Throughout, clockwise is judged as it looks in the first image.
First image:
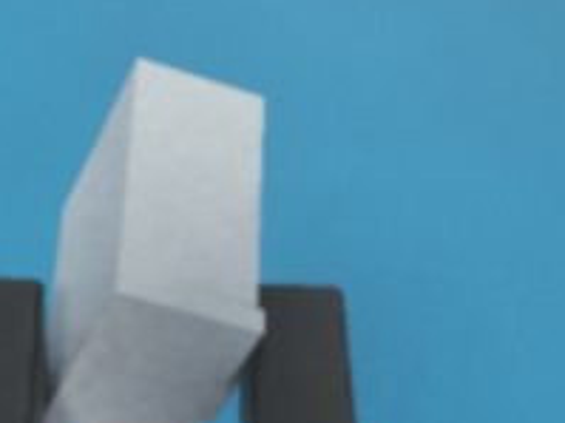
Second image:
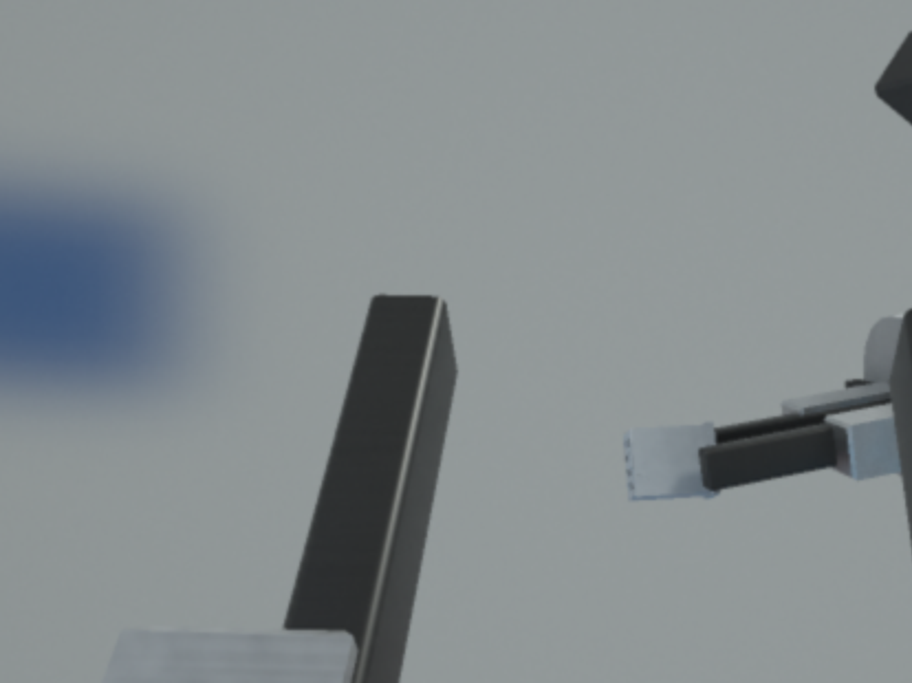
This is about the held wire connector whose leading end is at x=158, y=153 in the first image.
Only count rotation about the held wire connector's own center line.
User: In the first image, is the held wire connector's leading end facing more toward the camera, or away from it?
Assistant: Away
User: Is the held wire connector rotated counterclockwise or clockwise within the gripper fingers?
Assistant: Clockwise
